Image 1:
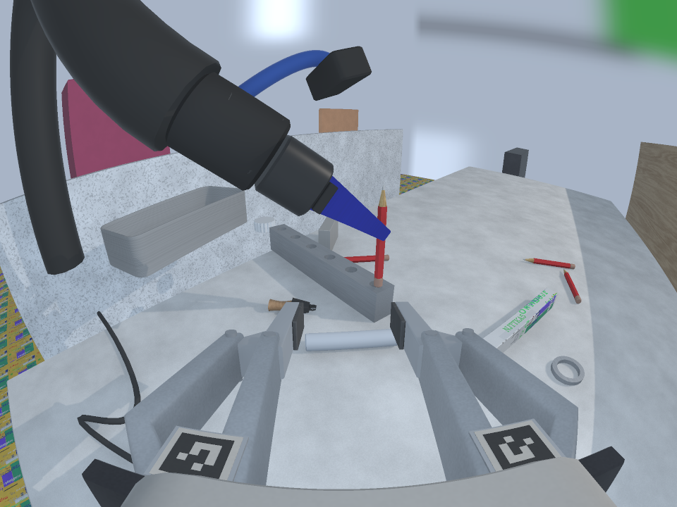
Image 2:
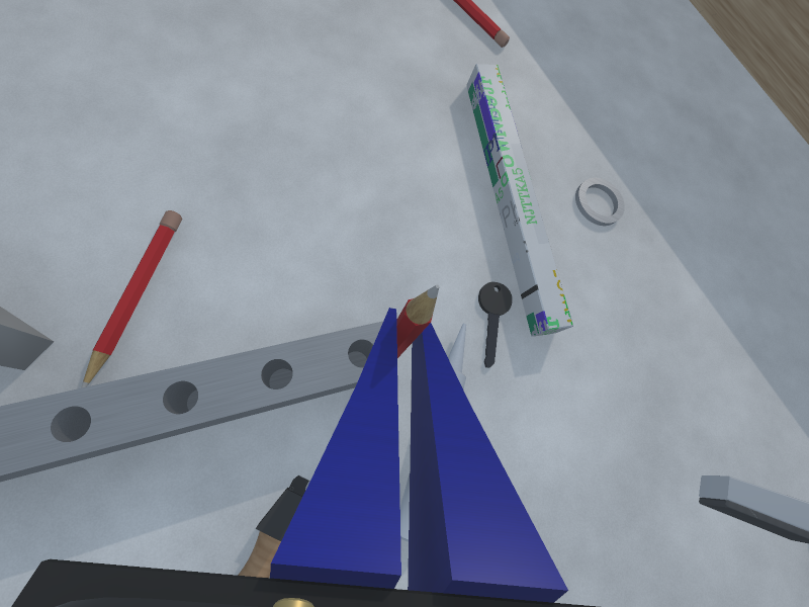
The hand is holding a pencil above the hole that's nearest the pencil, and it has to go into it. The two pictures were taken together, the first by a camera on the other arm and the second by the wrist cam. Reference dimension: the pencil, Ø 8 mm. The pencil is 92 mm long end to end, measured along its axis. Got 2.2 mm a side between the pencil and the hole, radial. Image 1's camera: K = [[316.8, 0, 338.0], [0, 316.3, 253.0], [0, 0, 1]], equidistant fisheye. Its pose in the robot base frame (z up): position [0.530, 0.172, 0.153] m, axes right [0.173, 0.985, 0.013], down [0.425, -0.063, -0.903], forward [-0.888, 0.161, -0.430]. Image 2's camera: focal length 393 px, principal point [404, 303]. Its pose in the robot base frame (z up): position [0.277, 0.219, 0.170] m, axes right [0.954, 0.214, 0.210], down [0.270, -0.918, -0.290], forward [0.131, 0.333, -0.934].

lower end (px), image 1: [378, 285]
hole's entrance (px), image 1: [375, 283]
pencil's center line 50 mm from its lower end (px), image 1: [381, 233]
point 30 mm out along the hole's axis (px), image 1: [378, 254]
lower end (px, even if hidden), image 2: [383, 359]
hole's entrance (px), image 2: [362, 353]
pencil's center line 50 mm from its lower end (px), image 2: [403, 332]
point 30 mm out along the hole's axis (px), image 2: [371, 339]
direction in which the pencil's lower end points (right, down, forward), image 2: [-0.17, 0.30, 0.94]
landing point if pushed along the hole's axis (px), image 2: [382, 361]
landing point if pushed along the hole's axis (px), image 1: [377, 289]

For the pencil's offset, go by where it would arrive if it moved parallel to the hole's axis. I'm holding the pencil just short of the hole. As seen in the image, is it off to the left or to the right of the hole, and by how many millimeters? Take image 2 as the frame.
To the right, 8.9 mm

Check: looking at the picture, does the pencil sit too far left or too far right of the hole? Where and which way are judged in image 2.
Too far right

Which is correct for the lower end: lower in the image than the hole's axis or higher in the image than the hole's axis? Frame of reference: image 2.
lower

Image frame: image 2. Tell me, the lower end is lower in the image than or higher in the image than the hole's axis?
lower

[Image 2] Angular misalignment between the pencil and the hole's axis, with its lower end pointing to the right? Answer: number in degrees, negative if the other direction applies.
2.3

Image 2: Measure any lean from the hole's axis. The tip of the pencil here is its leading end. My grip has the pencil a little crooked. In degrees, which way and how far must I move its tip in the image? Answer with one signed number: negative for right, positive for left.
2.3°

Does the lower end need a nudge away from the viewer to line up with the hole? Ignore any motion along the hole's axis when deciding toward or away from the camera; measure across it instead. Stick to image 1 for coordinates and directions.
yes

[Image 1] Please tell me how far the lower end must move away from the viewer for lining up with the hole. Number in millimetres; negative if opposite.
9.1

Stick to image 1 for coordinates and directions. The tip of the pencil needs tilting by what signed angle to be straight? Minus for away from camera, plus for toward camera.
-2.2°
